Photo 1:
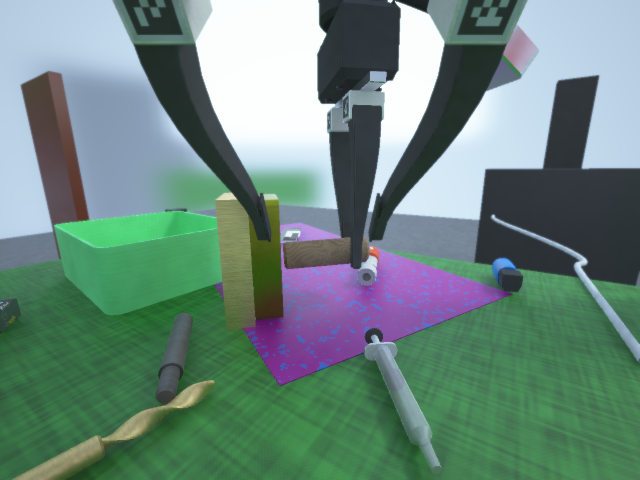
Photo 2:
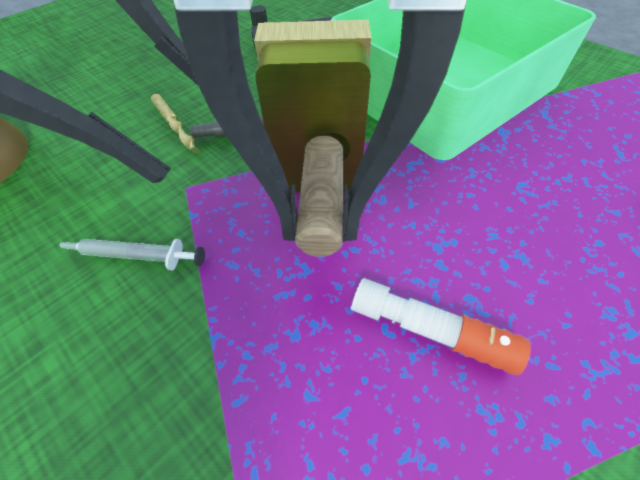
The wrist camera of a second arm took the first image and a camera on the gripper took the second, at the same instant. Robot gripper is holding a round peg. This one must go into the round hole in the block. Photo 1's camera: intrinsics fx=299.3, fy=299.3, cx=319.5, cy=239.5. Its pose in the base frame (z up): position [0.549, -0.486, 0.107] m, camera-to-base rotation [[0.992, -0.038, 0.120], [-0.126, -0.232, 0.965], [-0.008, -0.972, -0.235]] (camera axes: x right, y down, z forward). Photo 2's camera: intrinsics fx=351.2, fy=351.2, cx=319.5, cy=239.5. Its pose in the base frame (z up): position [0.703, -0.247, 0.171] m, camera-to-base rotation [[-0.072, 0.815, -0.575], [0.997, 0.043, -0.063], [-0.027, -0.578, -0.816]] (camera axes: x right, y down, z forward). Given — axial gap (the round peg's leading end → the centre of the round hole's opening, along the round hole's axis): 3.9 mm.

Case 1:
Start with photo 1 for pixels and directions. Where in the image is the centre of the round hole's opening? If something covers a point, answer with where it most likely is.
(278, 259)
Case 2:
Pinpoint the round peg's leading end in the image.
(283, 255)
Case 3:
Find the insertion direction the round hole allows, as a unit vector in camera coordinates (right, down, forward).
[-0.98, 0.05, -0.19]
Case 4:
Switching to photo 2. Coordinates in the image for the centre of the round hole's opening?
(330, 149)
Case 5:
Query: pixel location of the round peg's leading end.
(324, 149)
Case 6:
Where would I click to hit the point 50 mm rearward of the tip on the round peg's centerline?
(320, 217)
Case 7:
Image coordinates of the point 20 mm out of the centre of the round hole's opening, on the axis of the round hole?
(331, 174)
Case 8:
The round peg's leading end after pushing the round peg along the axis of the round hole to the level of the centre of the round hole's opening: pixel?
(324, 144)
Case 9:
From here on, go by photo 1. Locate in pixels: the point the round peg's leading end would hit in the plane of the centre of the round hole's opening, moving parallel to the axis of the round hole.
(278, 256)
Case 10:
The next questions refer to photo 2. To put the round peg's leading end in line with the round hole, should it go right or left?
Right
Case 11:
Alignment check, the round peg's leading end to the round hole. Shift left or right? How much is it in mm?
Right, 3.5 mm
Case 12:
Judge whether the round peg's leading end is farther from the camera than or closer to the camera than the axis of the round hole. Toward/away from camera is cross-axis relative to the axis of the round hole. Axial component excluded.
Closer
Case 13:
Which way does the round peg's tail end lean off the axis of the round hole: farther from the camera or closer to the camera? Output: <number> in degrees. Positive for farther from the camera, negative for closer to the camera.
-1.9
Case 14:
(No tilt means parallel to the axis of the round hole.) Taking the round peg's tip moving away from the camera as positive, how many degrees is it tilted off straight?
1.9°
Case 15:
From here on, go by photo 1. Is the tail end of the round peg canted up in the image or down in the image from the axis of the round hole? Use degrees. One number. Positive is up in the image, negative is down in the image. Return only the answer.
1.1
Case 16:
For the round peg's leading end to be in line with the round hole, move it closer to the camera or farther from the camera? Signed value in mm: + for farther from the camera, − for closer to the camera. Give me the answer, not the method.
4.3
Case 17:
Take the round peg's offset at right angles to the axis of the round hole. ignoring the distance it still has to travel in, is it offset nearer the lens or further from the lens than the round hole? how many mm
nearer the lens, 4.3 mm
